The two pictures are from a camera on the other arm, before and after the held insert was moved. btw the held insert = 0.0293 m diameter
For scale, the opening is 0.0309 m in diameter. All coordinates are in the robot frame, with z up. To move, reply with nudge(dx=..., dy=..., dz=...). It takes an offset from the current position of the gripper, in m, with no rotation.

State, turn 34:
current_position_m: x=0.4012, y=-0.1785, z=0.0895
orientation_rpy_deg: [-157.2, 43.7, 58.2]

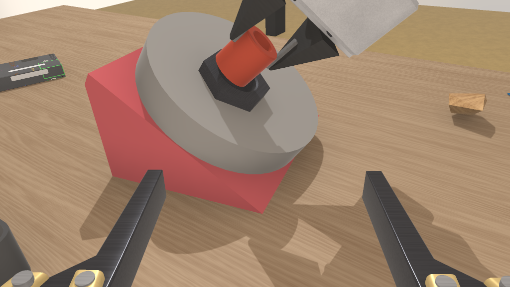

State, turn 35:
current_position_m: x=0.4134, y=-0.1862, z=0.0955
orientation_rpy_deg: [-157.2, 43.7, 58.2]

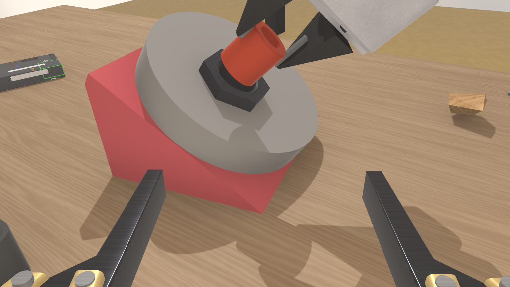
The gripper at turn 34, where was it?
x=0.4012, y=-0.1785, z=0.0895
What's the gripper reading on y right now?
-0.1862 m
